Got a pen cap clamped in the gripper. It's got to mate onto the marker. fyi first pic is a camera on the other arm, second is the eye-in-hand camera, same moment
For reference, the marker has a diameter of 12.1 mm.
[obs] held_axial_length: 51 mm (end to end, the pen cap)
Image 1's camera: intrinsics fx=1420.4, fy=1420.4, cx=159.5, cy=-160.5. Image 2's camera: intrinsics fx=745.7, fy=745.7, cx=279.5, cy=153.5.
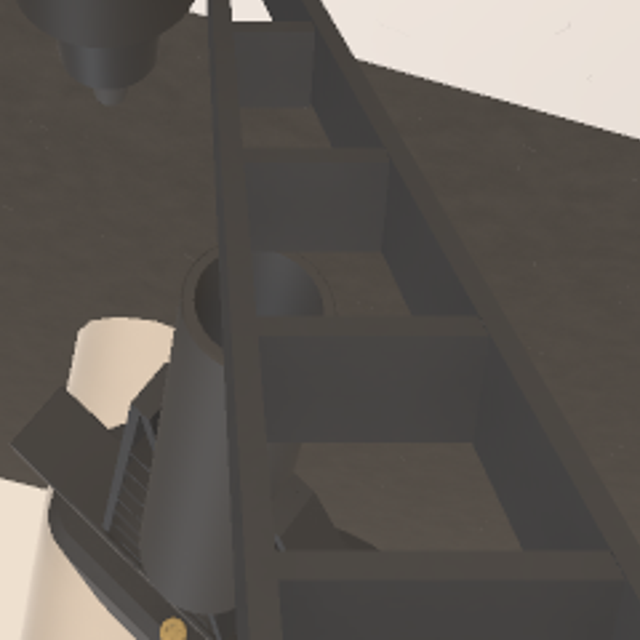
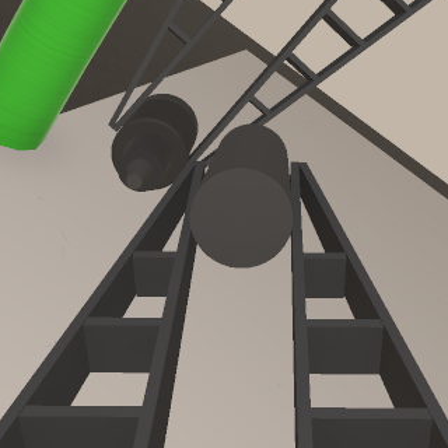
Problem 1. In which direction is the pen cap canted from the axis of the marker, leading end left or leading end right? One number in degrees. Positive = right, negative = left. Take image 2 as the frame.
2.4
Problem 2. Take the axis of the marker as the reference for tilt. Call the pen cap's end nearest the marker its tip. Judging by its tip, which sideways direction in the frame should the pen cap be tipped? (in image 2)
Left
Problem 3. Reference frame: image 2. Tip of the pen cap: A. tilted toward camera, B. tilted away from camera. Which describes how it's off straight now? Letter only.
B
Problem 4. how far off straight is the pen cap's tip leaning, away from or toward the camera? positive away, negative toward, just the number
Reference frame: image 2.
+7.4°
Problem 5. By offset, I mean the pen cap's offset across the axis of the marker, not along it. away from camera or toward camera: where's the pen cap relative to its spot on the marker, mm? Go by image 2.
toward camera, 15 mm
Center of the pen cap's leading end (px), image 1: [258, 303]
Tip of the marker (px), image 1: [111, 92]
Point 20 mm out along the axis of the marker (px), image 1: [115, 191]
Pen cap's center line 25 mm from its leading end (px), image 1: [229, 434]
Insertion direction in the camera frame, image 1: [0.00, -0.72, -0.69]
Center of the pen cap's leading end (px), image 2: [252, 159]
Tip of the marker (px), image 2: [134, 181]
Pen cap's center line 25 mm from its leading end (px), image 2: [247, 183]
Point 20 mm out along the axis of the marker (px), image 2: [116, 215]
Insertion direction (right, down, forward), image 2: [0.00, -0.30, 0.95]
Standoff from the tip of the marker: 4 mm
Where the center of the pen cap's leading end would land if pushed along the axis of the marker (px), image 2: [252, 154]
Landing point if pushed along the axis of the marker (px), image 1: [260, 285]
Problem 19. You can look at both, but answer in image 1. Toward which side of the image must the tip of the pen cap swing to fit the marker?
Left
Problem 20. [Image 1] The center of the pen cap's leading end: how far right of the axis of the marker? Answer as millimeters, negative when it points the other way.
16
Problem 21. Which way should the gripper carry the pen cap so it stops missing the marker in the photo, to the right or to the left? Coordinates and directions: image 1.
It should carry it to the left.
